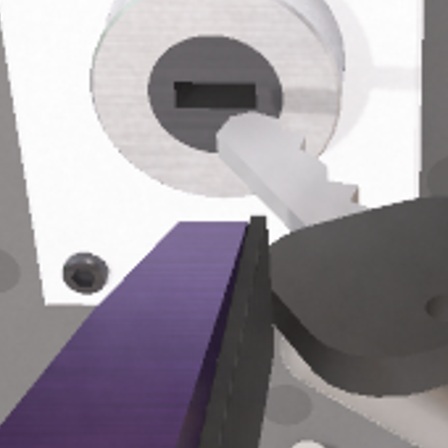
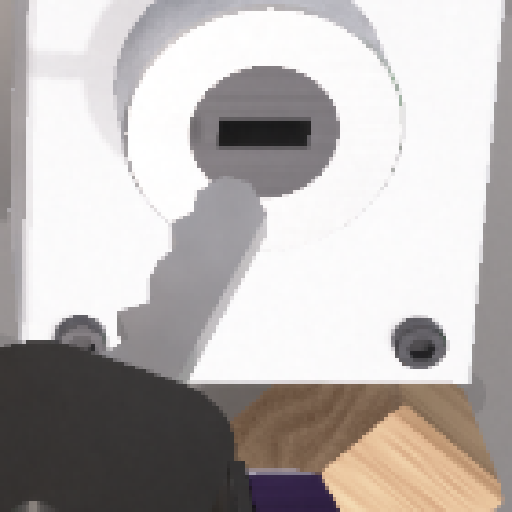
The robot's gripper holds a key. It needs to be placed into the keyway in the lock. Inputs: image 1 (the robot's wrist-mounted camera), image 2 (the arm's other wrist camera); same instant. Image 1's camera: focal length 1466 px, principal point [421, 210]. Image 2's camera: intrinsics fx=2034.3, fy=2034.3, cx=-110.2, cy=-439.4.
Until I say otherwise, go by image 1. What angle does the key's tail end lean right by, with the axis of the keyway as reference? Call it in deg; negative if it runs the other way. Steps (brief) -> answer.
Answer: Leading end at [242, 125]
30 mm back along its center line: [386, 262]
If it were straight, that would be at [204, 321]
The difference has a component of 165.1 px right
At about 12.75 px/mm, that's 165.1 / 12.75 = 12.9 mm
Its tail end leans asin(12.9 / 30) = 25° that way, so its leading end points left
Answer: 25
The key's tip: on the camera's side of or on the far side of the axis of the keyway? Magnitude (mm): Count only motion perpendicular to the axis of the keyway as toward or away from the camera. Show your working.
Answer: Image 1: leading end at [242, 125], keyway at [215, 95]
Image 2: leading end at [237, 190], keyway at [264, 132]
Let g be the gap along the axis, d the offset away from image 1's camera, and s the offset to the right in image 1
s ≈ 3.1 mm
In image 1 it looks 2.1 mm out along the axis: 0.51 g + 0.86 d - 0.02 s = 2.1
In image 2 it looks 3.9 mm out along the axis: 0.55 g - 0.72 d - 0.43 s = 3.9
Solving: g = 7.2 mm, d = -1.8 mm
Answer: Camera's side, 1.8 mm
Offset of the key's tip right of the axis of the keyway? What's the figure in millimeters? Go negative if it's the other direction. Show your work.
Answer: Leading end at [242, 125], keyway at [215, 95]
Gap along the axis ≈ 7.3 mm
Pushed straight in, it lands at [250, 87]
Its miss has a component of 32.0 px right
Scale that way ≈ 10.17 px/mm
Offset = 32.0 / 10.17 = 3.1 mm
Answer: 3.1
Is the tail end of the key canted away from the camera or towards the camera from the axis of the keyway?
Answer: Towards
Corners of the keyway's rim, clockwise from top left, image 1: [173, 81], [255, 83], [257, 109], [176, 107]
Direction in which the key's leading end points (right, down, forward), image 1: [-0.47, -0.41, 0.78]
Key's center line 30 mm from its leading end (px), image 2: [97, 434]
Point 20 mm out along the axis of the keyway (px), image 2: [305, 271]
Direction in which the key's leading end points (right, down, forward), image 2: [0.48, -0.35, 0.81]
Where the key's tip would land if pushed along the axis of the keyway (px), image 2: [224, 142]
